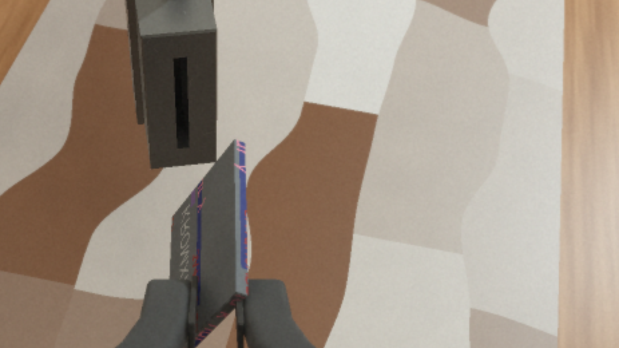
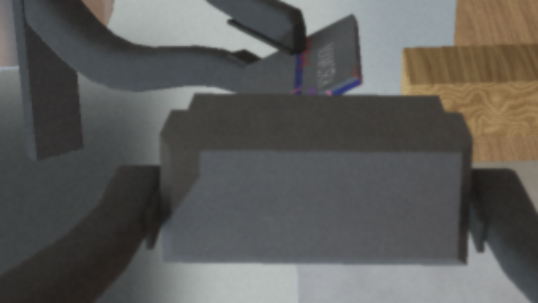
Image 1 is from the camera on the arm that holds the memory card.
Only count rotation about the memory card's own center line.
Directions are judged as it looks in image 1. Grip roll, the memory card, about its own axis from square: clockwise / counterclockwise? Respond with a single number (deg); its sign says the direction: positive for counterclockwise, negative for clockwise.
-28
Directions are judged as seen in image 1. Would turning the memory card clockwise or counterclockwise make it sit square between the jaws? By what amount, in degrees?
counterclockwise, 28 deg
